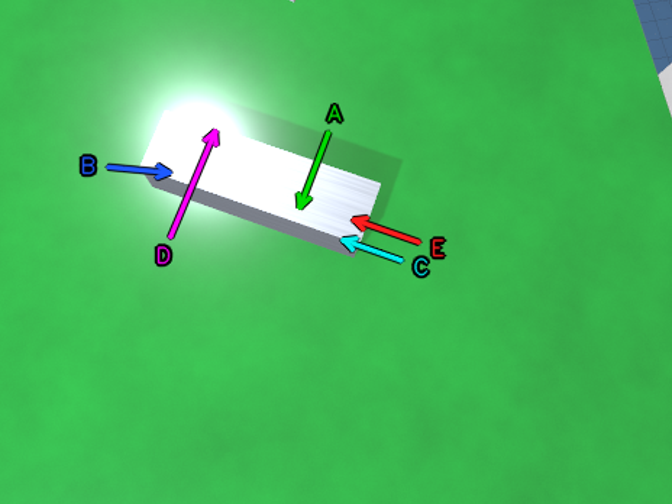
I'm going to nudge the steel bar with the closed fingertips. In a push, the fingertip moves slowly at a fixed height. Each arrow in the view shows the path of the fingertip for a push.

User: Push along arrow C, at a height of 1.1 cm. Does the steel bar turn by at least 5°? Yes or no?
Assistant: No
